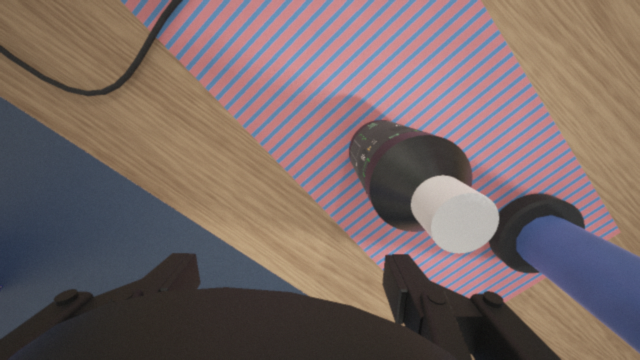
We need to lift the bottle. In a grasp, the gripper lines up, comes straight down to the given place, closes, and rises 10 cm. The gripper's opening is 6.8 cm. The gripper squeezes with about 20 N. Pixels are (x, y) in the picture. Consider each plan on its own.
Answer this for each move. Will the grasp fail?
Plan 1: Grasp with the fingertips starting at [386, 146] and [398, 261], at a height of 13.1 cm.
Yes.
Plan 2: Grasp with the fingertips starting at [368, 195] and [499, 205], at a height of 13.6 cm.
No.
